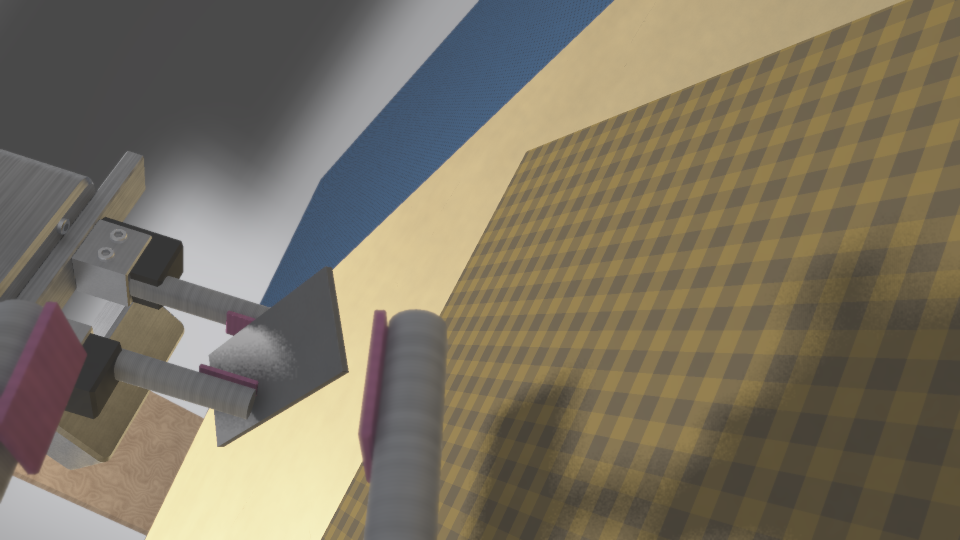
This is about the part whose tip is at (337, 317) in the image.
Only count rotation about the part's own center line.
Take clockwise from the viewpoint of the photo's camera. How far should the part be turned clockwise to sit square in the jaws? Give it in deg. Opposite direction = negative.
31
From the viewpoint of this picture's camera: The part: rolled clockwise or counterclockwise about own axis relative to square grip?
counterclockwise
